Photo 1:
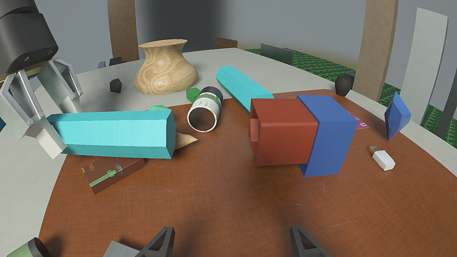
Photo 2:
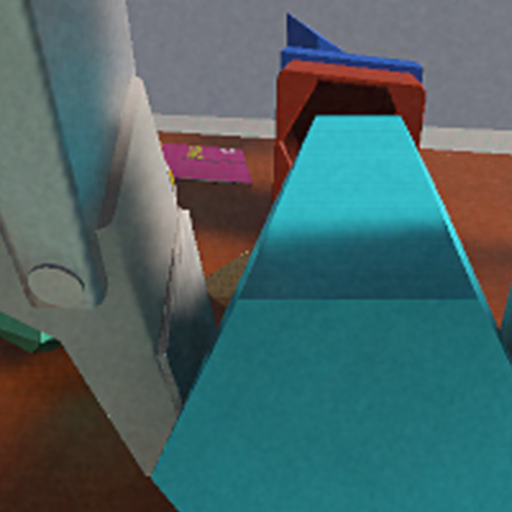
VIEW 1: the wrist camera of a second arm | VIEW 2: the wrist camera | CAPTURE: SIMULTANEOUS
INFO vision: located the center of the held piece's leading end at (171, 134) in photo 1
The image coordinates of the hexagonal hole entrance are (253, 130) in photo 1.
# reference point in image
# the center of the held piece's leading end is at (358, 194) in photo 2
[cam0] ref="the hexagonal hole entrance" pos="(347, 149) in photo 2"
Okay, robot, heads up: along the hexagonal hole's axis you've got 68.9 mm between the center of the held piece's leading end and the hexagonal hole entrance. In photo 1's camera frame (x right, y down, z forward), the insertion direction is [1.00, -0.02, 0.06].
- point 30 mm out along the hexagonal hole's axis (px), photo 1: (217, 131)
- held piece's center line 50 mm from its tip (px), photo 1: (118, 134)
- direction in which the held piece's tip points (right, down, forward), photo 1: [1.00, 0.00, 0.05]
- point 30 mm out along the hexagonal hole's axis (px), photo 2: (347, 165)
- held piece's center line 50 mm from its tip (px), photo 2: (358, 245)
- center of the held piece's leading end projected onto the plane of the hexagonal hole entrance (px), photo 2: (355, 150)
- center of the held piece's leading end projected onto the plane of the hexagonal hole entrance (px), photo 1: (254, 132)
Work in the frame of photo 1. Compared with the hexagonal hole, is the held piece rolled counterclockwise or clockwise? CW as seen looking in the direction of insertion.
counterclockwise
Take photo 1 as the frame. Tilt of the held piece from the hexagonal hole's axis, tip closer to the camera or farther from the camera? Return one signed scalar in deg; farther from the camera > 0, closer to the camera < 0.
-0.4
